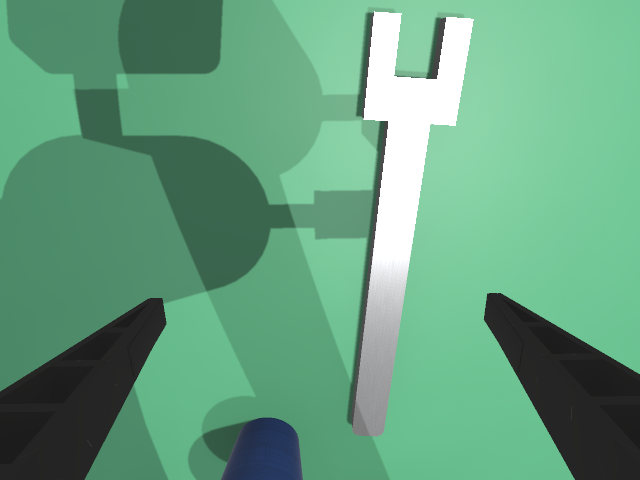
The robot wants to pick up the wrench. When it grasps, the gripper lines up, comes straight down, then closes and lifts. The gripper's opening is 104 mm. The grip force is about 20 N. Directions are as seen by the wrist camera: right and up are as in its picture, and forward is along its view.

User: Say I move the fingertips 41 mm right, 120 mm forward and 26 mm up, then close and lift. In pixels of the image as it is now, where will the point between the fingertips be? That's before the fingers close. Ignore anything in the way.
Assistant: (392, 234)

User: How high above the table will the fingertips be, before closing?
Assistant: 5 mm

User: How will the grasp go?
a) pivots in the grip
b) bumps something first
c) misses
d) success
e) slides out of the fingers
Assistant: d

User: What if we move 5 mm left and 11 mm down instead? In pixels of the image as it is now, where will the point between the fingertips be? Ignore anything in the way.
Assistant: (308, 344)

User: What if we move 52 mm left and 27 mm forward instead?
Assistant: (188, 298)

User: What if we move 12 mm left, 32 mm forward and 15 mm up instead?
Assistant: (293, 258)

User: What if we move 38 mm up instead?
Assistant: (324, 192)
